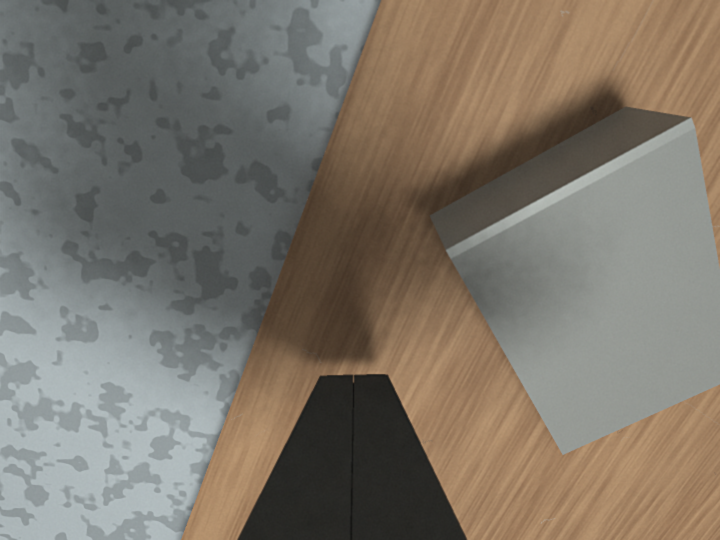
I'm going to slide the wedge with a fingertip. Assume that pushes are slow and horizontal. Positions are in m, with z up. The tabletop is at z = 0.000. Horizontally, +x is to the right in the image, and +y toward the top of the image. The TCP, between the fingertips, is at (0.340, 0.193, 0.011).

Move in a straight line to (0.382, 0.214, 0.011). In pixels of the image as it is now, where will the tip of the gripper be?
(544, 302)

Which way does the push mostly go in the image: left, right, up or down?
right

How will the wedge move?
It slides along with almost no turn.
